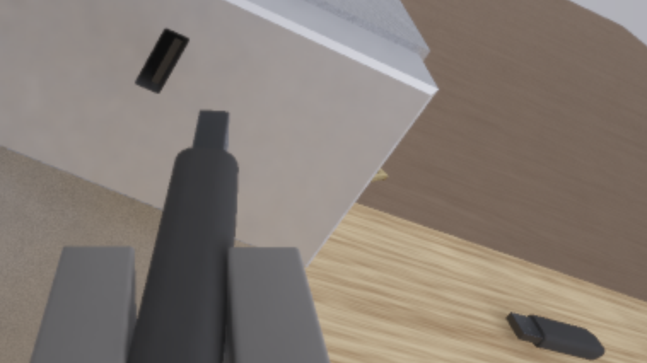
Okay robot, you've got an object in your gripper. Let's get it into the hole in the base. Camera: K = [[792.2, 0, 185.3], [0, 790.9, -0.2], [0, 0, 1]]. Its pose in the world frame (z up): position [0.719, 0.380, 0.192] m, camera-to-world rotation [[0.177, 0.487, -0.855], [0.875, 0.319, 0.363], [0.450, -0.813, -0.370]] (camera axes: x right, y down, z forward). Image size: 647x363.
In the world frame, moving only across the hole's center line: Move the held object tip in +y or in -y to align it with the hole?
-y
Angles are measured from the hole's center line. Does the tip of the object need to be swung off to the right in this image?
No.
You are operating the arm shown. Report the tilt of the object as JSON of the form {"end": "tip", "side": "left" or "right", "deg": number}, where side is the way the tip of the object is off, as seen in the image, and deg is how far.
{"end": "tip", "side": "right", "deg": 7}
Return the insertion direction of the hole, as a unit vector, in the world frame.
[-0.98, 0.19, 0.00]
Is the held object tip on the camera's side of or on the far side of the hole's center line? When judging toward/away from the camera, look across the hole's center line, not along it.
Far side
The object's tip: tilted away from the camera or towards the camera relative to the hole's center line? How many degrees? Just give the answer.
3° away
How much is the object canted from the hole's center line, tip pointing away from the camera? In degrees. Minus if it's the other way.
3
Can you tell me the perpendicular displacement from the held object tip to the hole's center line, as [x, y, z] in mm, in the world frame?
[-1.7, -8.5, -1.2]
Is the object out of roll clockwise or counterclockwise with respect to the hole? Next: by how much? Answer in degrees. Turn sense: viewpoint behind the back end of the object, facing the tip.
26° counterclockwise
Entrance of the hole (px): (161, 61)
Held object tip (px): (213, 144)
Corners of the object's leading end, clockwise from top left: (199, 108), (229, 110), (227, 178), (198, 176)
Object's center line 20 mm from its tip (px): (200, 228)
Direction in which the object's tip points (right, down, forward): [0.12, -0.37, 0.92]
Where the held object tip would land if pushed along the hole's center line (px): (209, 75)
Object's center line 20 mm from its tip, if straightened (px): (219, 234)
